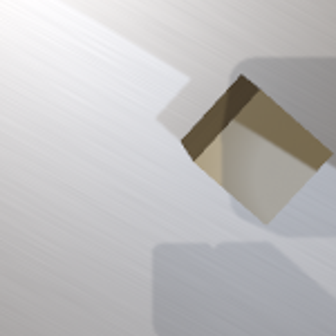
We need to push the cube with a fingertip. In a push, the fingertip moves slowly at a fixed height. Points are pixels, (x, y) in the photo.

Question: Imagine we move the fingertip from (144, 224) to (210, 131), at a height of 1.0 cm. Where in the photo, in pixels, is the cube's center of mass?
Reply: (253, 147)

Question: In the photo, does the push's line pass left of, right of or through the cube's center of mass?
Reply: Left of it

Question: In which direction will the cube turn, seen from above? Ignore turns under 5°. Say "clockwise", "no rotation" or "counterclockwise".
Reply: clockwise
